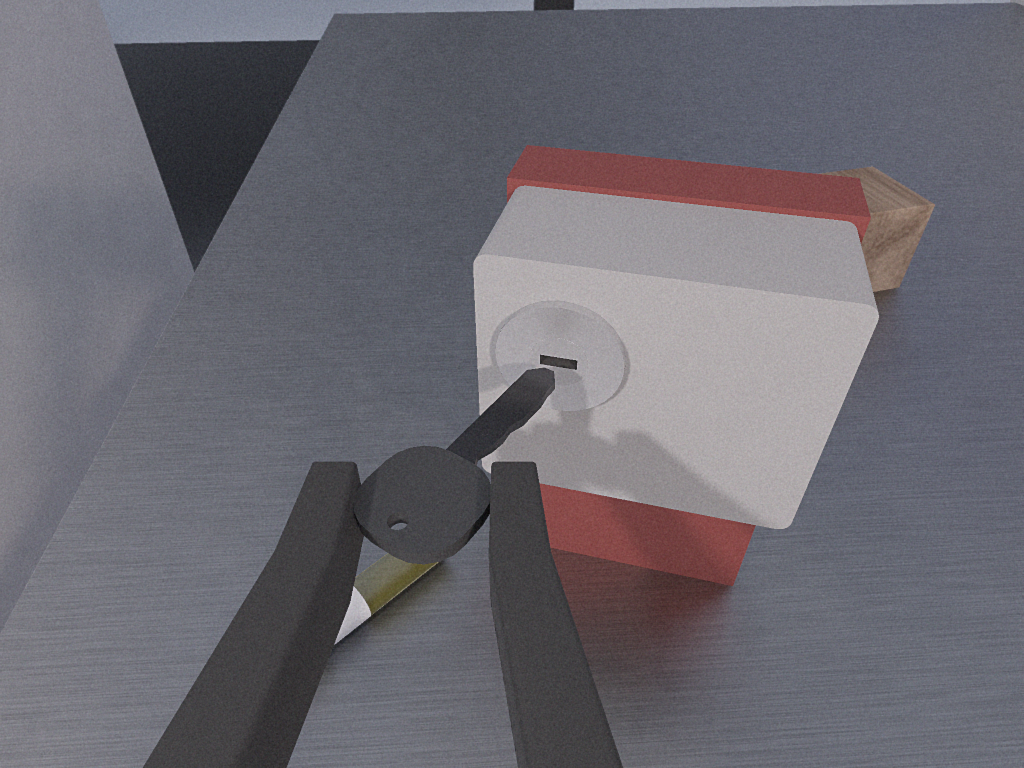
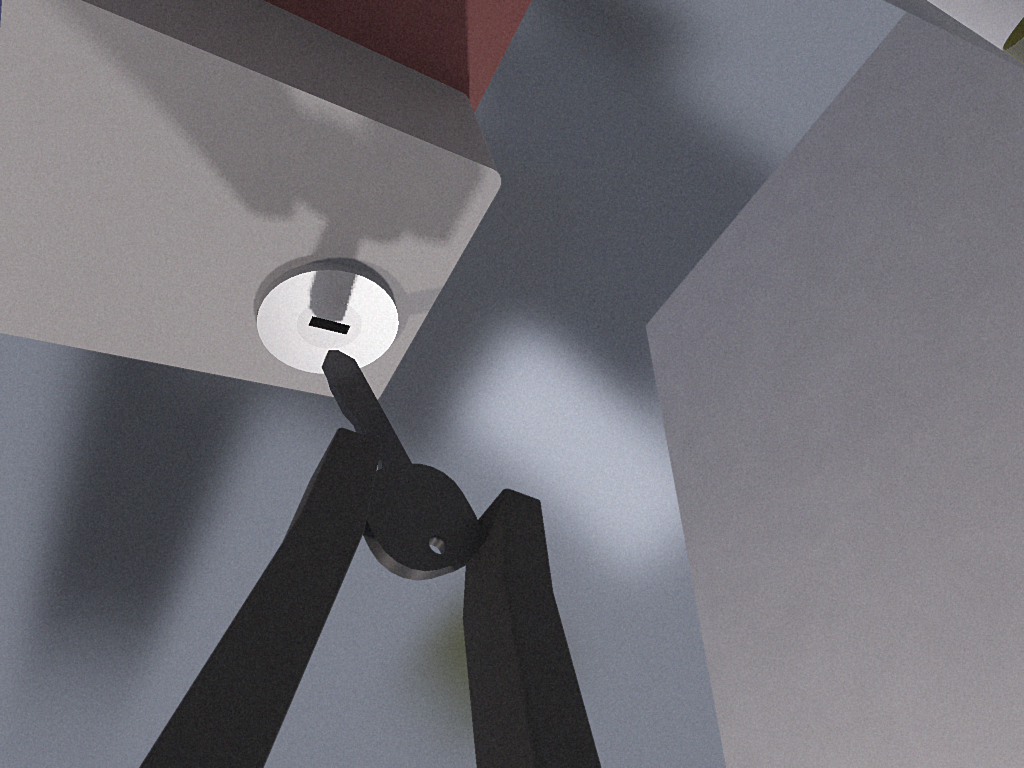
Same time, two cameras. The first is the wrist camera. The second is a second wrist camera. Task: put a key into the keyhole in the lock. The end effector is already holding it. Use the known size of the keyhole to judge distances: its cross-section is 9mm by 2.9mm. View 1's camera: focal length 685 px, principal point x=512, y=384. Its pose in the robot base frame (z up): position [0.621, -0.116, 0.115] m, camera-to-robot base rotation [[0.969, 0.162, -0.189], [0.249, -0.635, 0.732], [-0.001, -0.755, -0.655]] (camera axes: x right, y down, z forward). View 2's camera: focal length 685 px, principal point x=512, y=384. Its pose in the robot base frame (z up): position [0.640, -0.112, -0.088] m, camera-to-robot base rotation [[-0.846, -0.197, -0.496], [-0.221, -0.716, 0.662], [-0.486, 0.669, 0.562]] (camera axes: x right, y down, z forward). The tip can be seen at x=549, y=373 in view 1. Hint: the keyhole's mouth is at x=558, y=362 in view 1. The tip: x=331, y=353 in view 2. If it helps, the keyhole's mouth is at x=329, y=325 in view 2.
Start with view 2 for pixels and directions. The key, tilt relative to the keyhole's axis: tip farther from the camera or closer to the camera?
closer

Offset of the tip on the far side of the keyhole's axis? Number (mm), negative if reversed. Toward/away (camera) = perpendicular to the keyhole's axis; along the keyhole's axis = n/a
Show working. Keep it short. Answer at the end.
View 2: tip at x=331, y=353, keyhole at x=329, y=325
View 1: tip at x=549, y=373, keyhole at x=558, y=362
Let g be the gap along the axis, d the offset away from view 2's camera, and s the offset to the right in view 2
s ≈ 0.0 mm
In view 2 it looks 6.3 mm out along the axis: 0.66 g + 0.75 d = 6.3
In view 1 it looks 3.1 mm out along the axis: 0.64 g - 0.64 d + 0.42 s = 3.1
Solving: g = 7.0 mm, d = 2.2 mm
Answer: +2.2

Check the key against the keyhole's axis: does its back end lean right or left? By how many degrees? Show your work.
Tip at x=331, y=353
50 mm back along its center line: x=430, y=540
If it were straight, that would be at x=344, y=548
The difference has a component of 88.2 px right
At about 5.55 px/mm, that's 88.2 / 5.55 = 15.9 mm
Its back end leans asin(15.9 / 50) = 19° that way, so its tip points left
Answer: right, 19°

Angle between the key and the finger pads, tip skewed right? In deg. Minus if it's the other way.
-34

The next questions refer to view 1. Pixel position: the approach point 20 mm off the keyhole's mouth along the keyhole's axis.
x=540, y=418

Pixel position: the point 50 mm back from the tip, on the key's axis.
x=406, y=519

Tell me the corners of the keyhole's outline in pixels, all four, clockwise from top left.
x=540, y=354, x=577, y=360, x=576, y=369, x=539, y=364

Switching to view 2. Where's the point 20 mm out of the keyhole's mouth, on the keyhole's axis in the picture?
x=333, y=388

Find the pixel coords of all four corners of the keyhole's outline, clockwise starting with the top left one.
x=312, y=315, x=350, y=325, x=346, y=334, x=308, y=325

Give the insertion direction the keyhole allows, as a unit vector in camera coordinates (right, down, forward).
[-0.22, -0.72, 0.66]

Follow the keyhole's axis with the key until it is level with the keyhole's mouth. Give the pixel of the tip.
x=330, y=332

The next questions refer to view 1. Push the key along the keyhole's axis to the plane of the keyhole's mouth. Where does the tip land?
x=555, y=354

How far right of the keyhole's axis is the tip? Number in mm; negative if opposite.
-1.3
